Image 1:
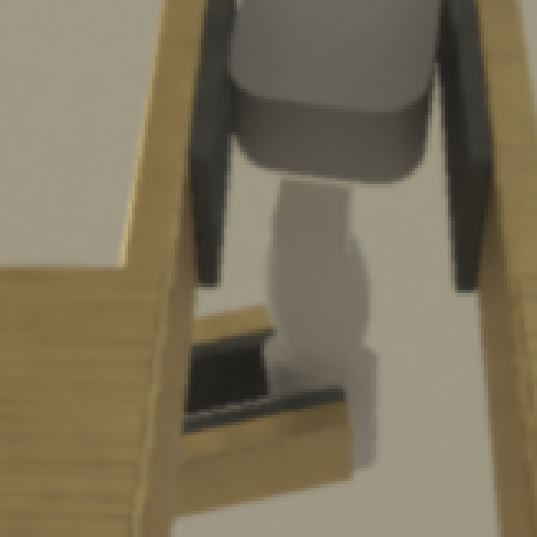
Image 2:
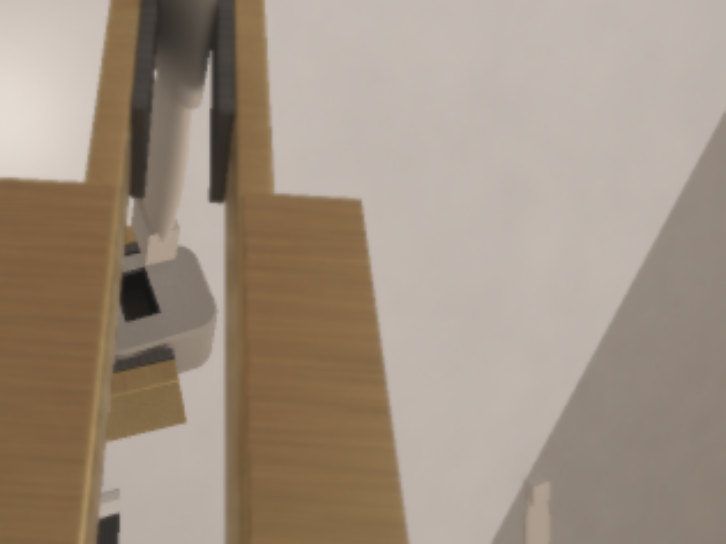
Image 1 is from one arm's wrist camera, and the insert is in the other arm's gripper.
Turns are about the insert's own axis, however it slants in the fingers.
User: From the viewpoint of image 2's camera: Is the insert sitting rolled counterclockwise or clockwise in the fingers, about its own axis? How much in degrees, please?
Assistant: counterclockwise, 20.9°
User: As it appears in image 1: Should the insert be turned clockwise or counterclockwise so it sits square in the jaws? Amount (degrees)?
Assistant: counterclockwise, 20.9°
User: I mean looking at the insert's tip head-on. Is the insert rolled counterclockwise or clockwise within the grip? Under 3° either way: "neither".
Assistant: clockwise
